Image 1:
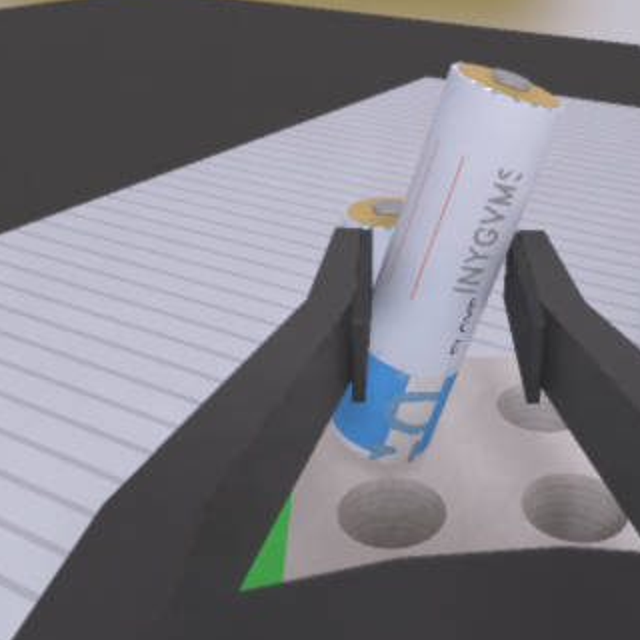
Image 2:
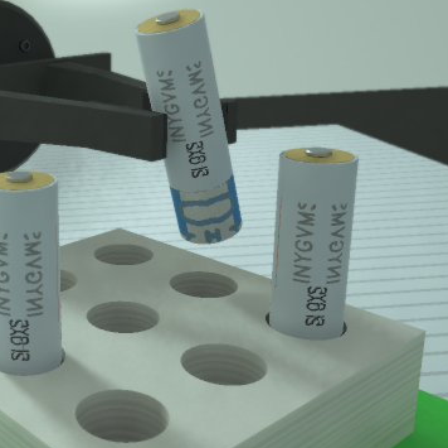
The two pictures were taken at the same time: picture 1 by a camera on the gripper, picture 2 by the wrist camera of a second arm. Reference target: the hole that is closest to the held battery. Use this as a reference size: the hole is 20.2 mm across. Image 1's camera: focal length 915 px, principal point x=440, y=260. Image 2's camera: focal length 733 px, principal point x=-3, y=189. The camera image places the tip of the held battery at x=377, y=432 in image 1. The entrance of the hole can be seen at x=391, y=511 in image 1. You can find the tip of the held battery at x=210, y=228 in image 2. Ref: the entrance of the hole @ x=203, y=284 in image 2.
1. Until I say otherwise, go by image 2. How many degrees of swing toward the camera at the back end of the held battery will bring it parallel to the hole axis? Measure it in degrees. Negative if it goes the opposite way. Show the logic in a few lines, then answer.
If it were straight, the held battery would be seen about 71° from end-on
It's seen about 58° from end-on
Its back end leans 71 - 58 = 13° toward the camera, so its tip points away from the camera
Answer: -13
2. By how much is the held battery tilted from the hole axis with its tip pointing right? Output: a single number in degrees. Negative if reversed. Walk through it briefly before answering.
Tip at x=210, y=228
50 mm back along its center line: x=179, y=73
If it were straight, that would be at x=216, y=59
The difference has a component of 36.5 px left
At about 3.74 px/mm, that's 36.5 / 3.74 = 9.8 mm
Its back end leans asin(9.8 / 50) = 11° that way, so its tip points right
Answer: +11
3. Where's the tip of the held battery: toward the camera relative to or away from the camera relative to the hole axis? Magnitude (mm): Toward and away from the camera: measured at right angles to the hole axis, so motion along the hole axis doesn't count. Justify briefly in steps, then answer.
Image 2: tip at x=210, y=228, hole at x=203, y=284
Image 1: tip at x=377, y=432, hole at x=391, y=511
Let g be the gap along the axis, d the offset away from image 2's camera, and s the offset to the right in image 2
s ≈ 1.6 mm
In image 2 it looks 16.8 mm out along the axis: 0.92 g + 0.39 d = 16.8
In image 1 it looks -2.6 mm across the axis (right is positive): -0.76 d - 0.65 s = -2.6
Solving: g = 17.4 mm, d = 2.1 mm
Answer: away, 2.1 mm
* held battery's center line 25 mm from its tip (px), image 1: x=423, y=311
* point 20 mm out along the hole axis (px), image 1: x=392, y=419
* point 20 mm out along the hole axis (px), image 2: x=205, y=221
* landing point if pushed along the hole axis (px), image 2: x=208, y=281
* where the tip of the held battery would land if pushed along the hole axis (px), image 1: x=377, y=511
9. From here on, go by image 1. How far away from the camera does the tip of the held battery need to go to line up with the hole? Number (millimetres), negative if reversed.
+0.2
